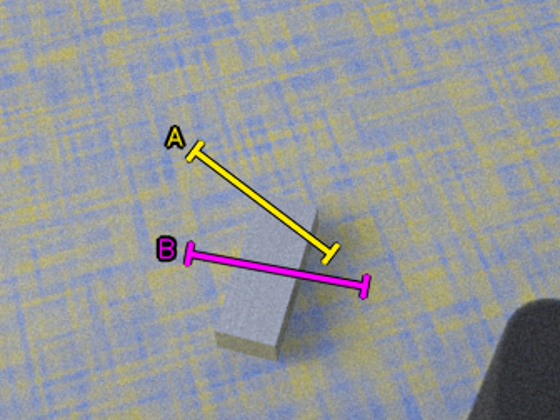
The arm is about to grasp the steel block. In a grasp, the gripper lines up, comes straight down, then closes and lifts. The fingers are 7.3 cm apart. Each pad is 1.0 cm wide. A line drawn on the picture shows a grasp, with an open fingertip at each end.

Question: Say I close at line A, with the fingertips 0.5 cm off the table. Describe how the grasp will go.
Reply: It slips out as the fingers close.
